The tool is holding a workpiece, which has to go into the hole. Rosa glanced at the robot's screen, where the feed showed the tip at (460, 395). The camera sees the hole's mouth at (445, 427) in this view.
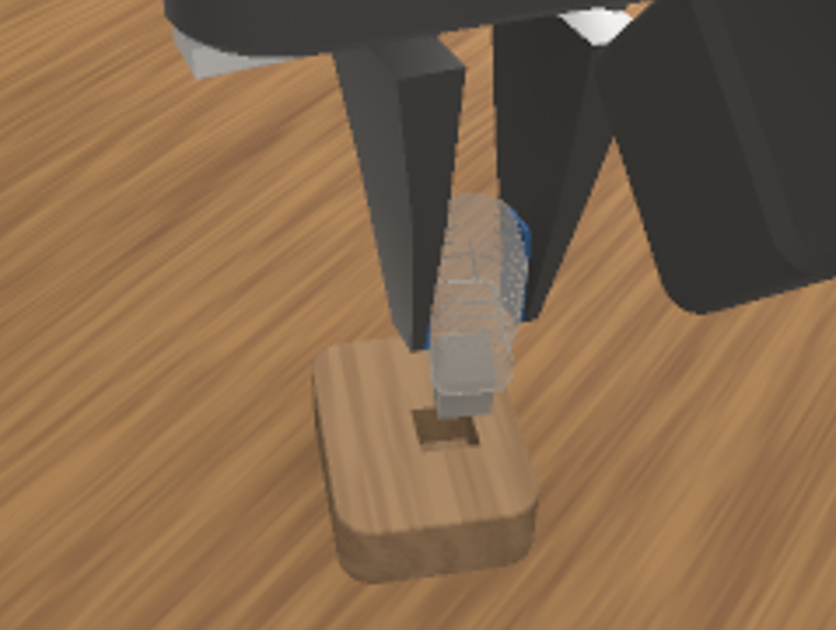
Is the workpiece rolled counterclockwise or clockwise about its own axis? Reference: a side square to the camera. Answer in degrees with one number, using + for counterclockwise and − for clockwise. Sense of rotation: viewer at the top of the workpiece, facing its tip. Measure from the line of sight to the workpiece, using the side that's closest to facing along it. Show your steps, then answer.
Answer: Across its tip, its midline runs from (435, 397) to (485, 392)
Square to the camera, that would run from (435, 392) to (485, 397)
So it's rolled about 13° counterclockwise
Answer: 13

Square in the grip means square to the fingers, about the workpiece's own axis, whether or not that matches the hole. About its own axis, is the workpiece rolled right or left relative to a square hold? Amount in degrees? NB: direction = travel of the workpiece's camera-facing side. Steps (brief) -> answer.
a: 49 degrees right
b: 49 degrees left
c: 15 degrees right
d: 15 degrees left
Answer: Across its tip, its midline runs from (435, 397) to (485, 392)
Square in the fingers, that would run from (436, 402) to (483, 387)
So it's rolled about 15° left
Answer: d

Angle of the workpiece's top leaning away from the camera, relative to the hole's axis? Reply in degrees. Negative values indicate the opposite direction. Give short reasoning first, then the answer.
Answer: If it were straight, the workpiece would be seen about 45° from end-on
It's seen about 32° from end-on
Its top leans 45 - 32 = 13° towards the camera, so its tip points away from the camera
Answer: -13
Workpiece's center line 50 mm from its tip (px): (474, 258)
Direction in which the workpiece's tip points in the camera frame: [-0.01, 0.53, 0.85]
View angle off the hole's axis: 44 degrees
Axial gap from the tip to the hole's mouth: 8.5 mm
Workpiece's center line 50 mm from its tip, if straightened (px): (469, 217)
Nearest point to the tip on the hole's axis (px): (446, 401)
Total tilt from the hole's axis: 13 degrees
